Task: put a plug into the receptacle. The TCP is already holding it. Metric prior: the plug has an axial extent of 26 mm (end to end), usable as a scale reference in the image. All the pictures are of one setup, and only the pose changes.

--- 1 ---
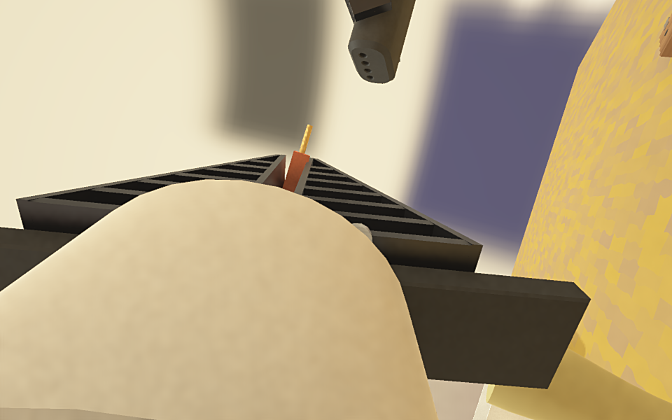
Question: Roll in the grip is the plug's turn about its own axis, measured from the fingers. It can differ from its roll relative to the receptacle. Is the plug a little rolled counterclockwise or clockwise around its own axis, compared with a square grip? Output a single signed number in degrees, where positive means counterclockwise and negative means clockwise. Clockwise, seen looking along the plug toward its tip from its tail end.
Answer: -5.9
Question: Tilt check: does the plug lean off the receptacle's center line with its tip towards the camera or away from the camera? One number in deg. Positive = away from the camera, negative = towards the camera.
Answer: -6.5
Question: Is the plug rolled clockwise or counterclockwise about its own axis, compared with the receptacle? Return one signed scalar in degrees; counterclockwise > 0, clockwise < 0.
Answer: -26.0
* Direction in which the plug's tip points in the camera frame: [0.29, -0.96, -0.01]

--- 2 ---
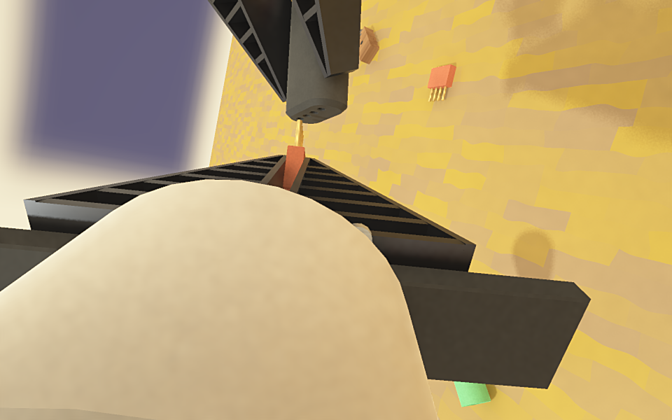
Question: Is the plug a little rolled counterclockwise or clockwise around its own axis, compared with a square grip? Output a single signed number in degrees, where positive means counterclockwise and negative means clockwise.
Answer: 0.0
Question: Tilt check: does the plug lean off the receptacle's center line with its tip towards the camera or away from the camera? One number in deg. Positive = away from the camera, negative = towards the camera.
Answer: +5.0
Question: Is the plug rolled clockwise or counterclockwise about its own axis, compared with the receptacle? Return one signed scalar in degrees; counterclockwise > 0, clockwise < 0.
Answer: +31.9
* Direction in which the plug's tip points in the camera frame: [0.09, -0.98, 0.15]

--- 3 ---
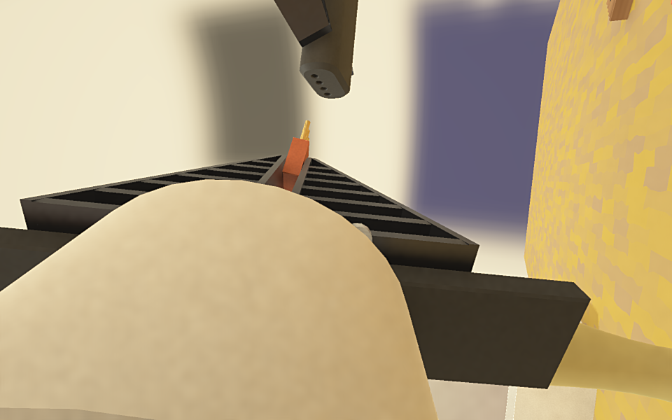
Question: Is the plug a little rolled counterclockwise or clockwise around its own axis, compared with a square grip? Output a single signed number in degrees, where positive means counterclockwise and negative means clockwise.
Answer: -1.2
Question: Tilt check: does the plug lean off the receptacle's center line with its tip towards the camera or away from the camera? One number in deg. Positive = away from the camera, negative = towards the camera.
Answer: +18.7
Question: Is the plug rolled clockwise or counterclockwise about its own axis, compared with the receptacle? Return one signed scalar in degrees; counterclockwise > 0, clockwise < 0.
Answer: -21.0
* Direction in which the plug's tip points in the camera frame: [0.20, -0.87, 0.46]

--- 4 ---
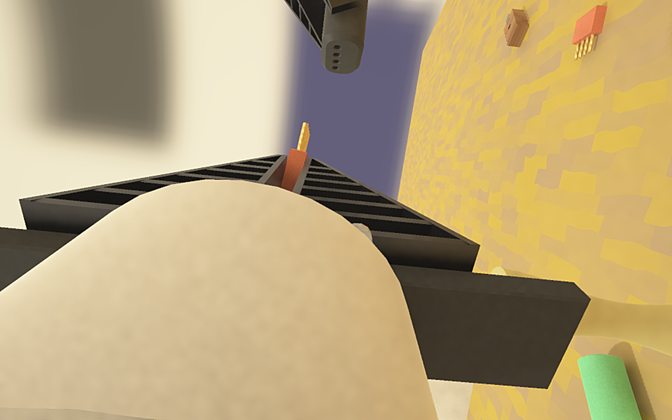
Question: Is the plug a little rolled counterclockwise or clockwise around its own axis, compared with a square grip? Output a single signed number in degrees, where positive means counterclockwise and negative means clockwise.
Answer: +0.3
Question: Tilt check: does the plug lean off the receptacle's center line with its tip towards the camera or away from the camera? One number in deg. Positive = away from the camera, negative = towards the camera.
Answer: -5.6
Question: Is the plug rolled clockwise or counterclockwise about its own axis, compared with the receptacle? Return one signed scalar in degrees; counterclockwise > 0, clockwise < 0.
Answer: 0.0
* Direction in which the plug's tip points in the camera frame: [0.23, -0.97, 0.03]
